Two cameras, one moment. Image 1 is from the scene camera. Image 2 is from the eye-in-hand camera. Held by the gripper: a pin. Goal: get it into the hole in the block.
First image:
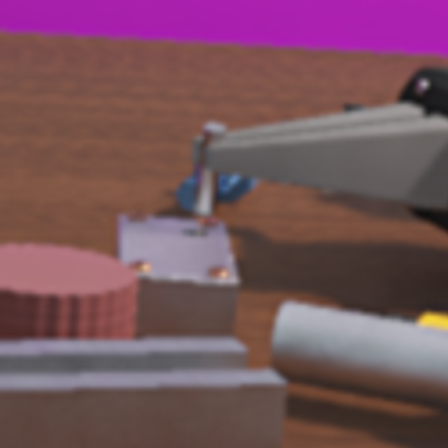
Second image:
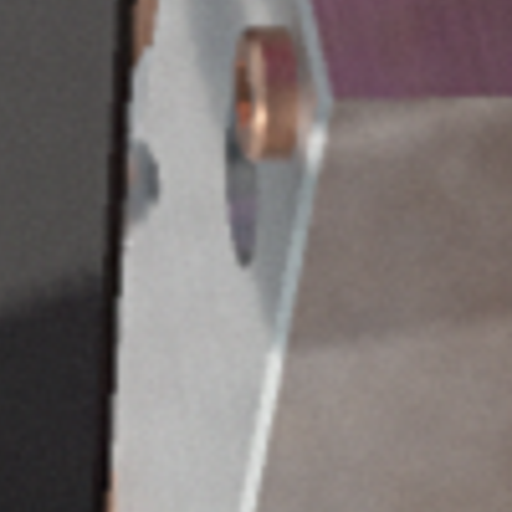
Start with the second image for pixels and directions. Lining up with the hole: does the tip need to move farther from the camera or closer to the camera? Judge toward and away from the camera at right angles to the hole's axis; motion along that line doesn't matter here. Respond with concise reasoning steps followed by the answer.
The second image: tip at [158, 176], hole at [241, 179]
The first image: tip at [203, 216], hole at [194, 232]
Let g be the gap along the axis, d the offset away from the second image's camera, and s the offset downward in the second image
s ≈ -0.2 mm
In the second image it looks 3.8 mm out along the axis: 0.98 g + 0.18 d = 3.8
In the first image it looks 2.5 mm across the axis (right is positive): -0.61 d + 0.79 s = 2.5
Solving: g = 4.7 mm, d = -4.4 mm
Final answer: Farther
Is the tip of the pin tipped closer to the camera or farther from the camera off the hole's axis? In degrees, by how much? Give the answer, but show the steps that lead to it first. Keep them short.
If it were straight, the pin would be seen about 81° from end-on
It's seen about 84° from end-on
Its tail end leans 84 - 81 = 3° farther from the camera, so its tip points closer to the camera
Final answer: Closer, 3 deg
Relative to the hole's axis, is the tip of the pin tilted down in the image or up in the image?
Up
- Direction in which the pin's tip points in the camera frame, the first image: [-0.11, 0.96, 0.25]
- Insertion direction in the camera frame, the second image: [1.00, -0.01, -0.01]
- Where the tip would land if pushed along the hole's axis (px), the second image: [257, 175]
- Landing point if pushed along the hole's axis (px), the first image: [202, 231]
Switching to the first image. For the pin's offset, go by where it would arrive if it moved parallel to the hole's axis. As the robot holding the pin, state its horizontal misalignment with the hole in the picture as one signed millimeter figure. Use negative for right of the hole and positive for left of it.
-2.5 mm
